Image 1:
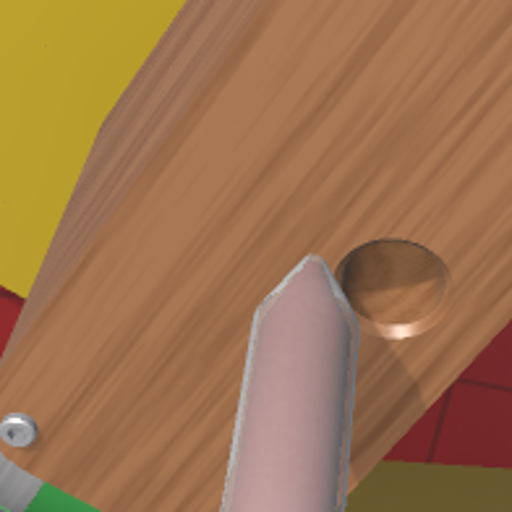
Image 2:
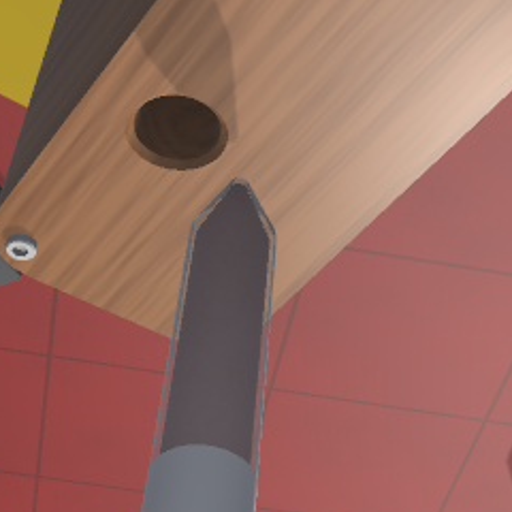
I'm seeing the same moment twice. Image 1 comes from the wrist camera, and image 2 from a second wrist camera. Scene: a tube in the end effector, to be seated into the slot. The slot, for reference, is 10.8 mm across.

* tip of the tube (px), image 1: x=313, y=264
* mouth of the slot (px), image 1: x=392, y=289
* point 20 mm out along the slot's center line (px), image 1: x=383, y=421
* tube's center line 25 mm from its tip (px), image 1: x=289, y=457
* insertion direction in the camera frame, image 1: [0.06, -0.47, 0.88]
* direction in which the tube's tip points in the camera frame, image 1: [0.06, -0.54, 0.84]
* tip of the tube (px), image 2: x=239, y=185
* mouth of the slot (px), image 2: x=176, y=133
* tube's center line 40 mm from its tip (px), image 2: x=204, y=465
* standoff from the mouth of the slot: 3.4 mm
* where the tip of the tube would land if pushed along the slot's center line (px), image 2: x=241, y=165
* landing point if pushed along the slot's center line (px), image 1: x=316, y=244
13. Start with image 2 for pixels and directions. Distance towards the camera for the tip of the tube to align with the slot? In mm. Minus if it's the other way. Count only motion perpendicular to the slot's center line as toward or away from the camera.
+4.1
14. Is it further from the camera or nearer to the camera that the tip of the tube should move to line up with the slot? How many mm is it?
nearer, 4.1 mm
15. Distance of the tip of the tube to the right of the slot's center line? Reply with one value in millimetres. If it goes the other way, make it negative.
+8.4
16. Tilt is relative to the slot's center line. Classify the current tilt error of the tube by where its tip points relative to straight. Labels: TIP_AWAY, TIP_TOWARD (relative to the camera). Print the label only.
TIP_AWAY
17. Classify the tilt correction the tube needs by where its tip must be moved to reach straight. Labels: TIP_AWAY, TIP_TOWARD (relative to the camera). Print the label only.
TIP_TOWARD
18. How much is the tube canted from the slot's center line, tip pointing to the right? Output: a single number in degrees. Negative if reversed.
+1
